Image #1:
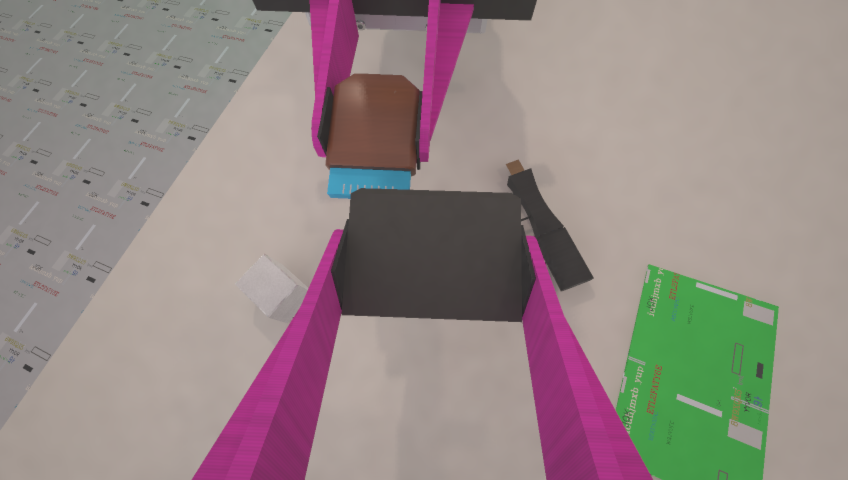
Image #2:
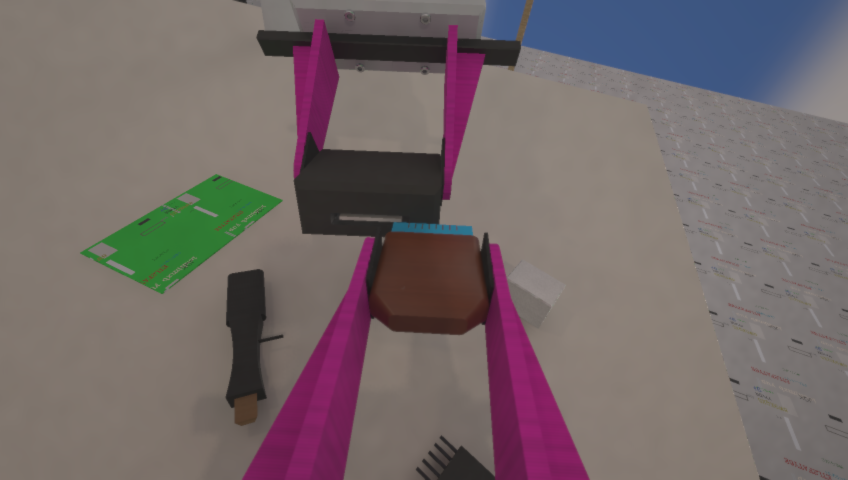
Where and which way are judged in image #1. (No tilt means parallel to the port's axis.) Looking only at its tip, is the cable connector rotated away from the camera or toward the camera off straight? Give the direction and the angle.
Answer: Toward the camera, 2°

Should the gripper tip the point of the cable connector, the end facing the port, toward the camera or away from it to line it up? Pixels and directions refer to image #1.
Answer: Away from it

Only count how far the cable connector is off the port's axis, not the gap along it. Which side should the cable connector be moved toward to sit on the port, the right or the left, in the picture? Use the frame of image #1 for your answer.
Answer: right

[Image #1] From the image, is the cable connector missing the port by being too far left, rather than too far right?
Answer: Yes

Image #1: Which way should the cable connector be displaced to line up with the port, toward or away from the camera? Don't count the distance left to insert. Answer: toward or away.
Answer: toward
